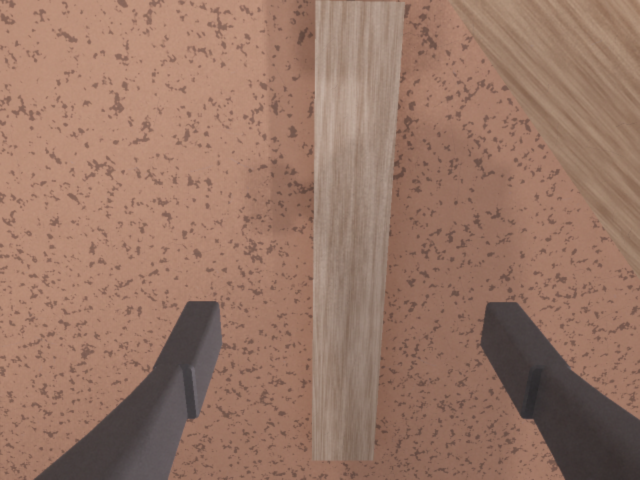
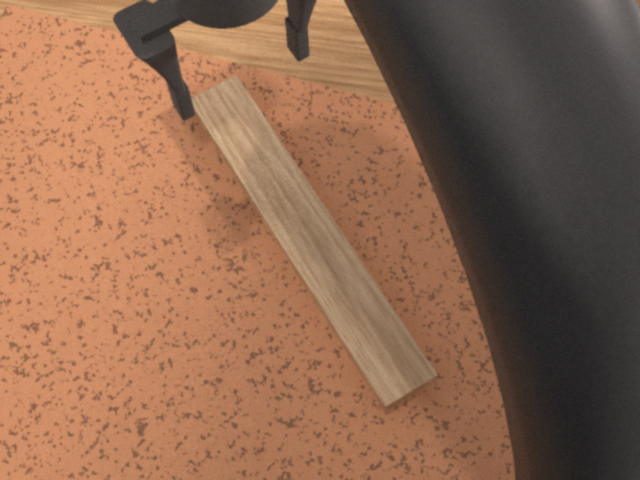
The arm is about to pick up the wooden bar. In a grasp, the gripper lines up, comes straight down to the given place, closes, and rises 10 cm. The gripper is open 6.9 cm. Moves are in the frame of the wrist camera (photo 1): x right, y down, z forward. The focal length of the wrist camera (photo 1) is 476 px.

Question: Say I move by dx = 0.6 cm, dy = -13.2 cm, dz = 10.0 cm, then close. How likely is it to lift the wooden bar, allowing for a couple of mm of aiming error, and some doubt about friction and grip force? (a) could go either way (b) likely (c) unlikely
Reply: b
